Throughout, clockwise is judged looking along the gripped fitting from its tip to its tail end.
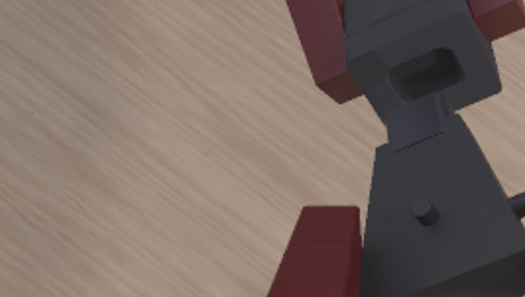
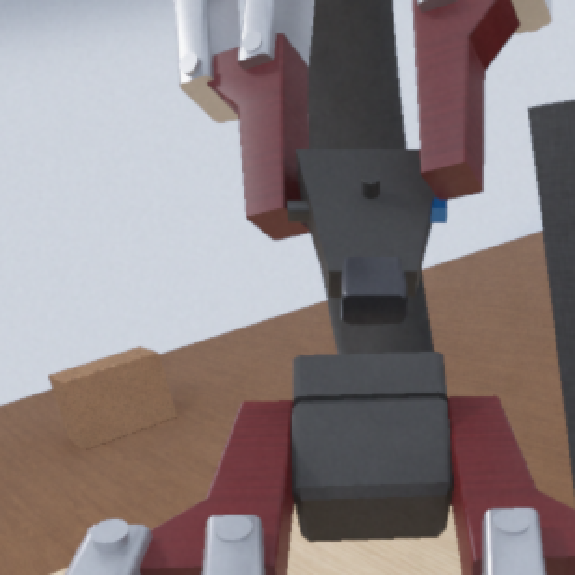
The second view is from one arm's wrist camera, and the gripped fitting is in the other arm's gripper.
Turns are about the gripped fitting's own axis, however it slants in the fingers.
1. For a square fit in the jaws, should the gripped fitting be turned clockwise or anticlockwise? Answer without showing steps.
anticlockwise
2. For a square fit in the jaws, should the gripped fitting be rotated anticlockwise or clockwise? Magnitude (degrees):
23 degrees anticlockwise
